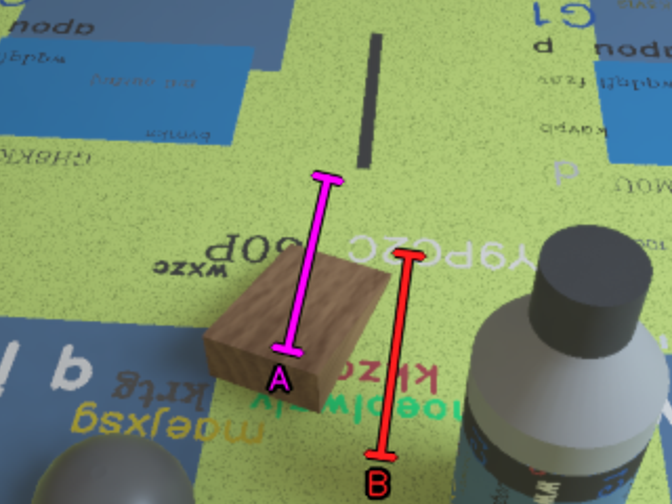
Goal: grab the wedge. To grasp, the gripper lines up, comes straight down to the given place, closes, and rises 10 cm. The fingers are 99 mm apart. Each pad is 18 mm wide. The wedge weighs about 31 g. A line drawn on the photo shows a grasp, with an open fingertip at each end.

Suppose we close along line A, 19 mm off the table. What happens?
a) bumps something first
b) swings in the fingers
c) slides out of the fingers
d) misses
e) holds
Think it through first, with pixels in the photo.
Open fingertips: [287, 350] and [327, 178]
Way in: a finger hits the wedge at [261, 352].
Answer: a
